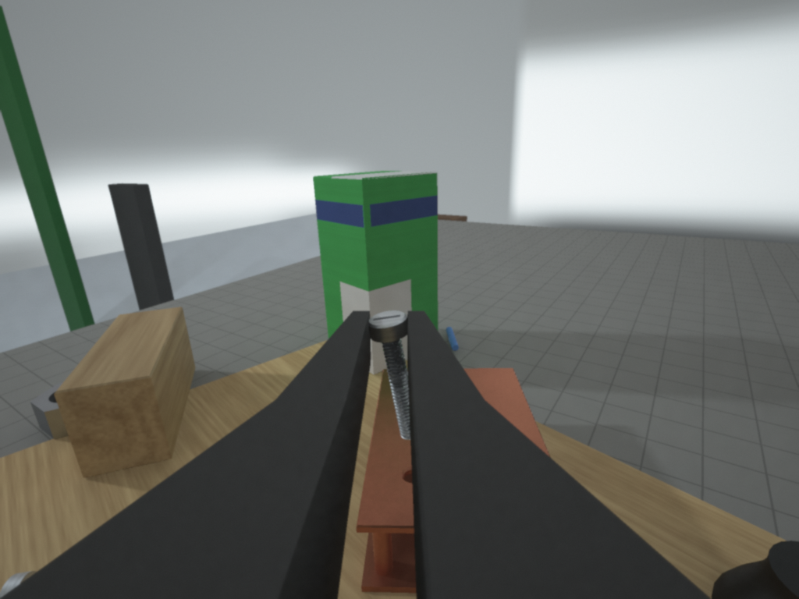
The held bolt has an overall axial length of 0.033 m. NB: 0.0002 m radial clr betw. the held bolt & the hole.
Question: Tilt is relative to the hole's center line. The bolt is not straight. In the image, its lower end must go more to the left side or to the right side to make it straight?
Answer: left

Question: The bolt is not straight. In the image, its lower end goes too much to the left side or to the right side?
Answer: right

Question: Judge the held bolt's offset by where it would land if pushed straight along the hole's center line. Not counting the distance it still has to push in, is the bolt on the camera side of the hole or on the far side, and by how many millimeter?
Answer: On the camera side, 4 mm.
